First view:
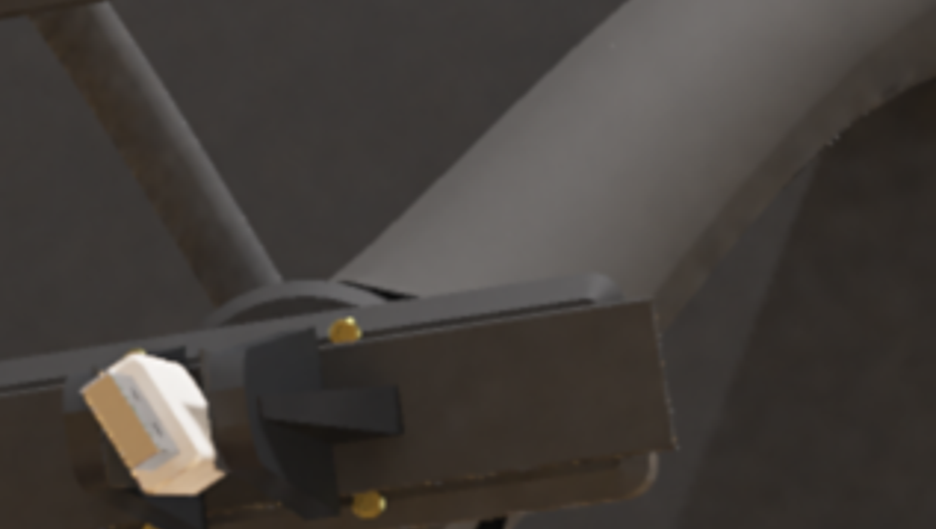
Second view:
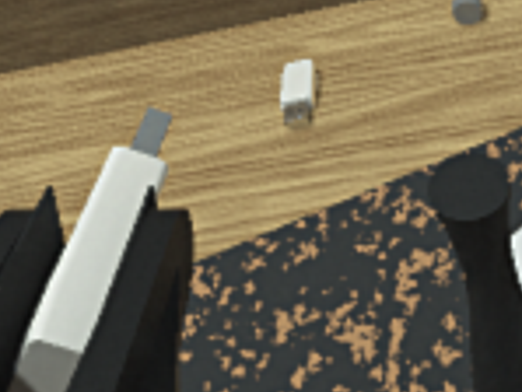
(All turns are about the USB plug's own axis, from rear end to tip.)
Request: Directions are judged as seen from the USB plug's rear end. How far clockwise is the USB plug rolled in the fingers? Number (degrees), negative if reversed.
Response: 26

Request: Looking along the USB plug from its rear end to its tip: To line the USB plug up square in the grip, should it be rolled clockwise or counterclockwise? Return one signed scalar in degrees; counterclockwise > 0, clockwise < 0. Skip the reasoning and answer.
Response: 26

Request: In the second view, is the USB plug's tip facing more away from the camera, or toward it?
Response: away

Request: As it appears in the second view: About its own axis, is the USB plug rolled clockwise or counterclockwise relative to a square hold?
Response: clockwise
